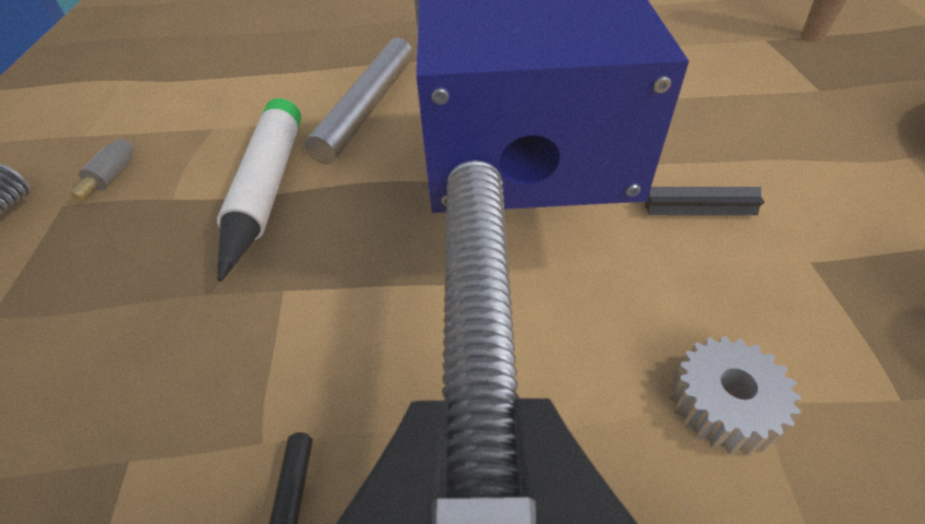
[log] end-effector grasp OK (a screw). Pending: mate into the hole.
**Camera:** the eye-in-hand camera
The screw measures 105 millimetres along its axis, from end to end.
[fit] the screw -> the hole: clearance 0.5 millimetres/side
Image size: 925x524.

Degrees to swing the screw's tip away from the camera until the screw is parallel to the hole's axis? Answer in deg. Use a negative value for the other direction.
+2

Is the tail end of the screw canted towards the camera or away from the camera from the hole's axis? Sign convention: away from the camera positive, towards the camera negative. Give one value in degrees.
+2

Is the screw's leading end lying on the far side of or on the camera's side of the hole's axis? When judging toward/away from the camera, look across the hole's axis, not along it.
Far side

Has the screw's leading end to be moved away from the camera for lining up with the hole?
No

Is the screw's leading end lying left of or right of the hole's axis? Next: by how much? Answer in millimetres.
16.2 mm left

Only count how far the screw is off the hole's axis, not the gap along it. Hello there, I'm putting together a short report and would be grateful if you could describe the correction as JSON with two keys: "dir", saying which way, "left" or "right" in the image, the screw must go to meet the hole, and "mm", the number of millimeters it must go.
{"dir": "right", "mm": 16.2}

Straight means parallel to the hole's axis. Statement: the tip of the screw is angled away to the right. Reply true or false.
true

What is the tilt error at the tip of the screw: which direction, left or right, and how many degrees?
Right, 2°

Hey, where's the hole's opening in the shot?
(529, 160)

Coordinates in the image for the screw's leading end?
(474, 181)

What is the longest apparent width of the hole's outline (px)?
61

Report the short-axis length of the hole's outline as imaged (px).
48

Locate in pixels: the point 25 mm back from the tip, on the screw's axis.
(476, 246)

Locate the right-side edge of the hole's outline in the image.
(559, 156)

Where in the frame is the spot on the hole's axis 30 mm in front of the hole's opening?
(544, 237)

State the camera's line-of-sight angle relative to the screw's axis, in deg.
41

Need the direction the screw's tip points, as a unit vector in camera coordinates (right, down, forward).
[-0.01, -0.77, 0.64]

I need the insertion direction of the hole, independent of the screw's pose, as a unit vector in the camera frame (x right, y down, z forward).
[-0.04, -0.75, 0.66]

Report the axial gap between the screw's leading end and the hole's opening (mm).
1.4

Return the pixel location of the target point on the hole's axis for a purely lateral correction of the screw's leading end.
(530, 163)

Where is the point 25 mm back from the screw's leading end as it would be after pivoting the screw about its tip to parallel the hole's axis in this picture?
(479, 244)

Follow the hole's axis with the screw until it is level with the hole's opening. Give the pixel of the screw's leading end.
(474, 178)

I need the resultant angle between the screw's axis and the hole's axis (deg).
3
